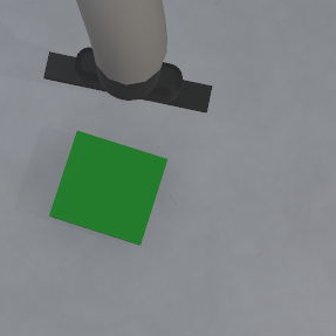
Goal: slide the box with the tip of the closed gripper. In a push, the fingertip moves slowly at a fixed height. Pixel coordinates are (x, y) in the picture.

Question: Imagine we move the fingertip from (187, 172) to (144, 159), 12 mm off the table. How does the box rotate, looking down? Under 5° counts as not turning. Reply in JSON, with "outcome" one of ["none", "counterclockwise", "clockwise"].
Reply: {"outcome": "counterclockwise"}
